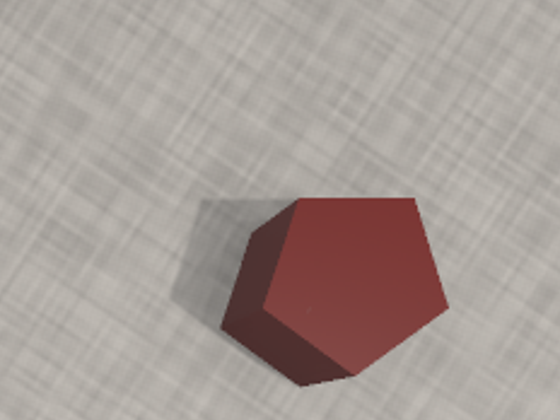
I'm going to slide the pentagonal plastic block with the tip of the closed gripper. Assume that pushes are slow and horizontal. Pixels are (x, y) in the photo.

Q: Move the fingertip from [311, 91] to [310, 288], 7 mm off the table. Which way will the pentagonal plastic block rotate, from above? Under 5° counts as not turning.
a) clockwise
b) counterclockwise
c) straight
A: c
